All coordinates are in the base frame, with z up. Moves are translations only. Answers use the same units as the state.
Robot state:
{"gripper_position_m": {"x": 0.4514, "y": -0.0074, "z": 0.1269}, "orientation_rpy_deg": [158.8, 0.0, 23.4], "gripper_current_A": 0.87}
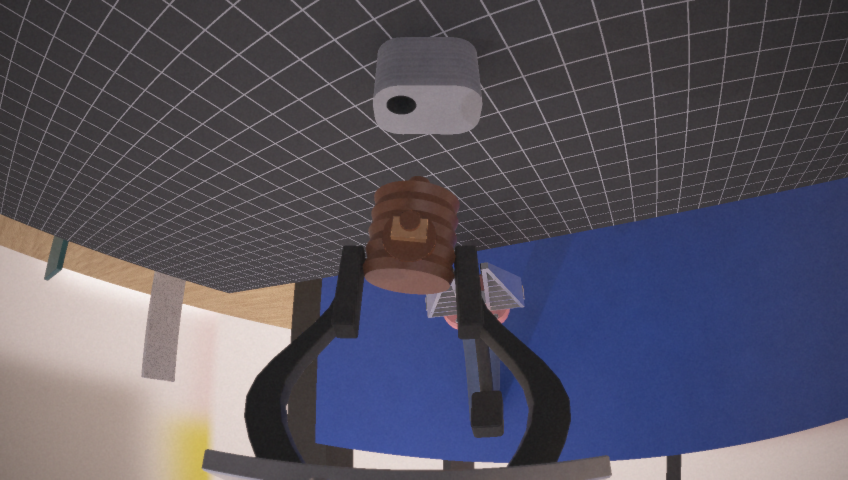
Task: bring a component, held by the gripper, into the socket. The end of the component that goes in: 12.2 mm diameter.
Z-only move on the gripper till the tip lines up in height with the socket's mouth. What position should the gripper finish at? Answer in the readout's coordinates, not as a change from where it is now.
{"x": 0.4514, "y": -0.0074, "z": 0.0892}
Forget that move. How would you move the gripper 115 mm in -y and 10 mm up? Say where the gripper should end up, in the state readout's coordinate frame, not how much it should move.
{"x": 0.4514, "y": -0.1224, "z": 0.1369}
